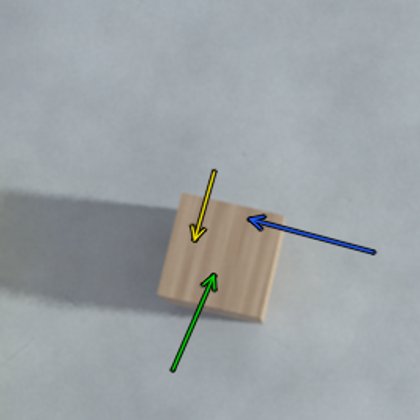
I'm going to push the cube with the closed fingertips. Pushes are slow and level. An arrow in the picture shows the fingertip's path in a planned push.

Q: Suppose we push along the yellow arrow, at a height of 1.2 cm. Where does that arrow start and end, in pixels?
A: From (214, 171) to (194, 239)

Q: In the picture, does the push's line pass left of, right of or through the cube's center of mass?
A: Left of it

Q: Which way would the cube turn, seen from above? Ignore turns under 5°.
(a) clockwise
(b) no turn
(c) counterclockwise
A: c
